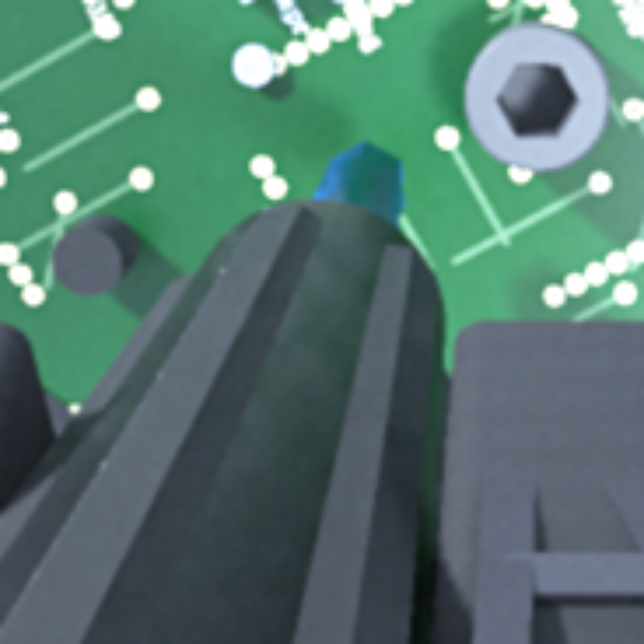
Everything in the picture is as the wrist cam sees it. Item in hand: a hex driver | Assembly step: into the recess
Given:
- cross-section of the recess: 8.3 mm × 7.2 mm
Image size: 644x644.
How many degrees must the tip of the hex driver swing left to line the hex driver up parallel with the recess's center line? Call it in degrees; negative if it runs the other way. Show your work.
Tip at (367, 179)
50 mm back along its center line: (325, 303)
If it were straight, that would be at (286, 292)
The difference has a component of 38.8 px right
At about 14.54 px/mm, that's 38.8 / 14.54 = 2.7 mm
Its rear end leans asin(2.7 / 50) = 3° that way, so its tip points left
Final answer: -3

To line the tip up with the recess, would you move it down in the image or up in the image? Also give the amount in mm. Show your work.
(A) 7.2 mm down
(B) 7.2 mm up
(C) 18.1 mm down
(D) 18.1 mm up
Tip at (367, 179), recess at (537, 101)
Gap along the axis ≈ 3.3 mm
Pushed straight in, it lands at (371, 174)
Its miss has a component of 73.3 px down in the image
Scale that way ≈ 10.22 px/mm
Offset = 73.3 / 10.22 = 7.2 mm
Final answer: B

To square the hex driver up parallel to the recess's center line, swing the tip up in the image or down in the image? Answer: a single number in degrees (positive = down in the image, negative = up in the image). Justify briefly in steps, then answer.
Tip at (367, 179)
50 mm back along its center line: (325, 303)
If it were straight, that would be at (286, 292)
The difference has a component of 11.6 px down in the image
At about 14.2 px/mm, that's 11.6 / 14.2 = 0.8 mm
Its rear end leans asin(0.8 / 50) = 1° that way, so its tip points up in the image
Final answer: +1
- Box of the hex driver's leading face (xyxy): [336, 147, 398, 211]
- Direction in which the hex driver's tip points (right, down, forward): [-0.05, -0.26, 0.96]
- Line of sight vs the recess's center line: 6 degrees
